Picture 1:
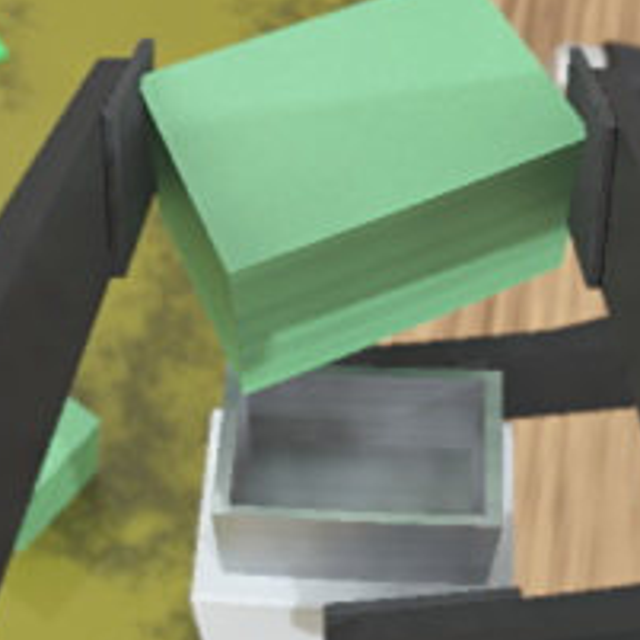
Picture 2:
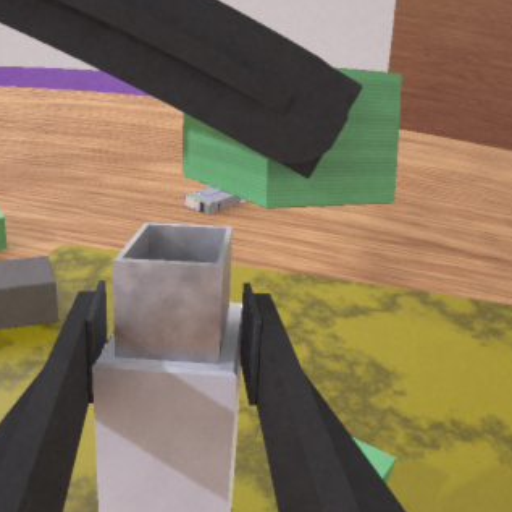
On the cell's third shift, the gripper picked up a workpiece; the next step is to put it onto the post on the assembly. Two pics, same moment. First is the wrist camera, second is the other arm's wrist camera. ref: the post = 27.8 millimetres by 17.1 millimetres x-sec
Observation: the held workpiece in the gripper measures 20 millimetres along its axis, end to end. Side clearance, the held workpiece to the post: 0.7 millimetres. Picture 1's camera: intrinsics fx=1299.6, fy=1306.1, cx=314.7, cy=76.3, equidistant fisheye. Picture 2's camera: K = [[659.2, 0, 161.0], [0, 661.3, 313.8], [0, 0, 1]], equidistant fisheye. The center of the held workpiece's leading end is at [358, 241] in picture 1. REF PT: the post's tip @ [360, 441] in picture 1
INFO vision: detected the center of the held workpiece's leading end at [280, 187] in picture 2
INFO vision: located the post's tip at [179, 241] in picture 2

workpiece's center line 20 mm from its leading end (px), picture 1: [360, 108]
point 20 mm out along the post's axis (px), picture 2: [180, 125]
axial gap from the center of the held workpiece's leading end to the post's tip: 10 mm
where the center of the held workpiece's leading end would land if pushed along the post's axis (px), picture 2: [277, 245]
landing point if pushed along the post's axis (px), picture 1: [356, 297]

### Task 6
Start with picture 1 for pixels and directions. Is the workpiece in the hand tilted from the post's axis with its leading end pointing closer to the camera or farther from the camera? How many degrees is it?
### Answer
farther, 1 degree

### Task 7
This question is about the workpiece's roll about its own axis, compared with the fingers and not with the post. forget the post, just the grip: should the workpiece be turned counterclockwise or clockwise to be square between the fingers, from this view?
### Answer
clockwise

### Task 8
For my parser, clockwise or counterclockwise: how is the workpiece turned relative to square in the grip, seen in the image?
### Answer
counterclockwise

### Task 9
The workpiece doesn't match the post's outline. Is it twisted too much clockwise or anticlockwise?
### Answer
anticlockwise

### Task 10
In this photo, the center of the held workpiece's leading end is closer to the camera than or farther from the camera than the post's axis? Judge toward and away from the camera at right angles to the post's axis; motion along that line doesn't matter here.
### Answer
farther

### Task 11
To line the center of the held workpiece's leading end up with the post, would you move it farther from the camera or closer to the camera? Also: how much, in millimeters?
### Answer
closer, 17 mm

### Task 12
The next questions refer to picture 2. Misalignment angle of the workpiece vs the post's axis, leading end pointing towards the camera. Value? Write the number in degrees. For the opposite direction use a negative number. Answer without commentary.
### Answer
0

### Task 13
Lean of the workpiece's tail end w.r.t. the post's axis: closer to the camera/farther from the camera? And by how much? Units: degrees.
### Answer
0 degrees
